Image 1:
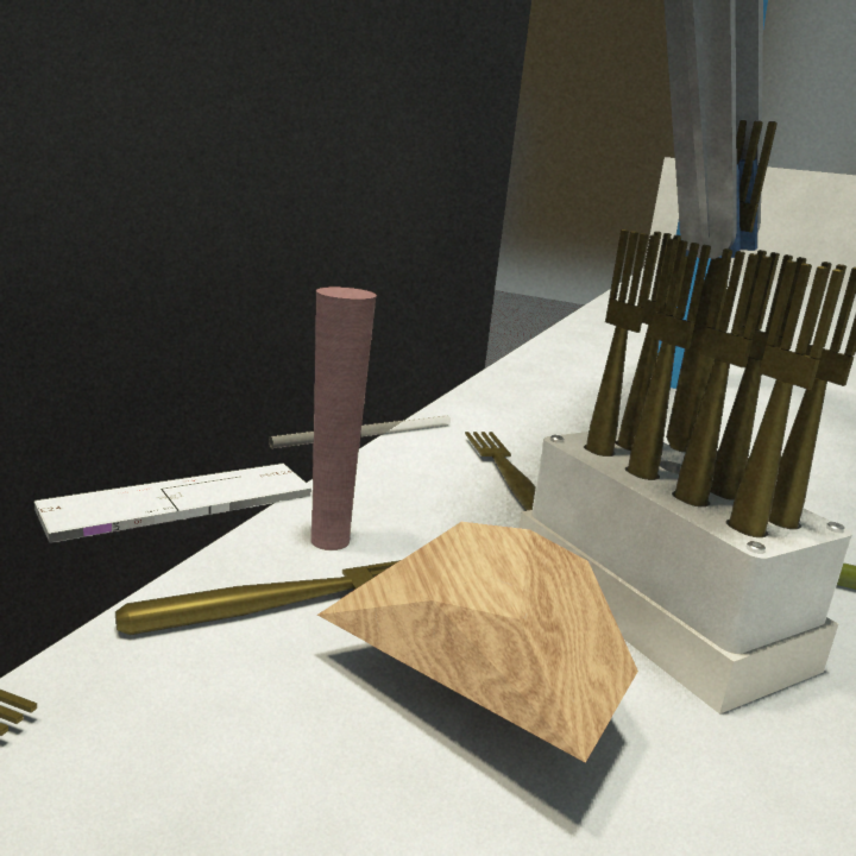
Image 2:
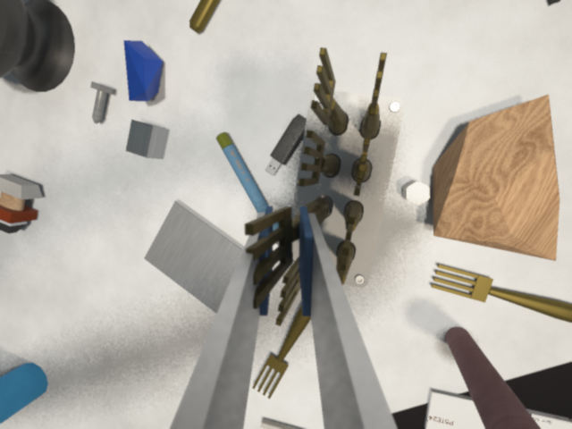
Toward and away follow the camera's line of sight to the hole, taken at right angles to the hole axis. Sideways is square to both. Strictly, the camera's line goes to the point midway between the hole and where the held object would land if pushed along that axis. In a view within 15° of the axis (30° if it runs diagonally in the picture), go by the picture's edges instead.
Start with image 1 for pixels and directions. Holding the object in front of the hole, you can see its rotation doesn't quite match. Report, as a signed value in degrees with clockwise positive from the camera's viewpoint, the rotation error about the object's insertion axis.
-11 degrees
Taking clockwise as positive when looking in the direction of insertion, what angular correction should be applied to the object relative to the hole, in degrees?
11°
